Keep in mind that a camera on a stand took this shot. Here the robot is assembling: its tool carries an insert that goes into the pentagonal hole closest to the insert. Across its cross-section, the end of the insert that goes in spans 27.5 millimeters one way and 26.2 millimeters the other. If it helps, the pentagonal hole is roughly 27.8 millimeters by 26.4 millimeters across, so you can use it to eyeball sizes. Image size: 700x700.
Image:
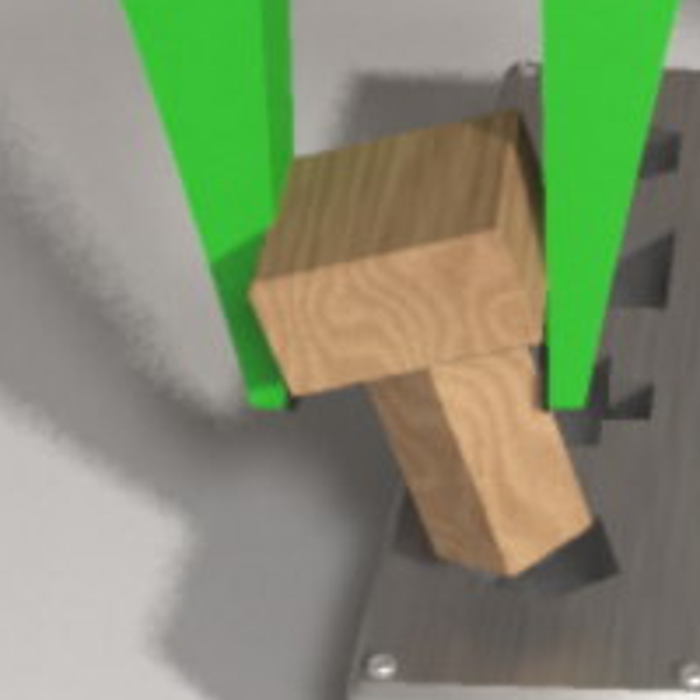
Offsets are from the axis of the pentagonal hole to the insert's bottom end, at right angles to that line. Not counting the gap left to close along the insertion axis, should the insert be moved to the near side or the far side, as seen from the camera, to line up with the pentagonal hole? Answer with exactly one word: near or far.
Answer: far
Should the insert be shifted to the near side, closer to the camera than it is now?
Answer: No
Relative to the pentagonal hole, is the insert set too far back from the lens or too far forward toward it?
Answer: Too far forward toward the lens, 6 mm.
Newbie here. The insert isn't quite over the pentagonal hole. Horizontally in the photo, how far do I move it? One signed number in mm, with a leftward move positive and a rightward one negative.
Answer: -4 mm
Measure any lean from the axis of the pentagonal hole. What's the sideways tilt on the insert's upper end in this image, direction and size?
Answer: Left, 15°
